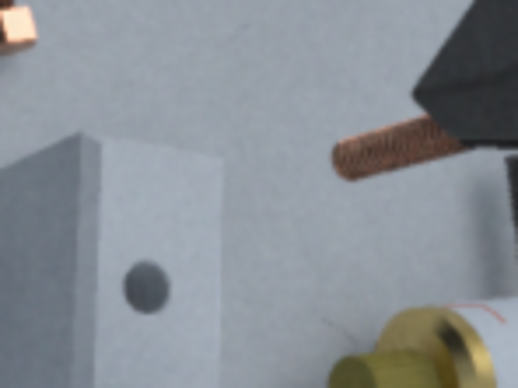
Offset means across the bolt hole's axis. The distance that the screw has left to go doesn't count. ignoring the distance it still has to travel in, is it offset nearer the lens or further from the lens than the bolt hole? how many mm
further from the lens, 10.1 mm

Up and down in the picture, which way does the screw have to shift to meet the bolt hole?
Down

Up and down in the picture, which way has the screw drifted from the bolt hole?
Up
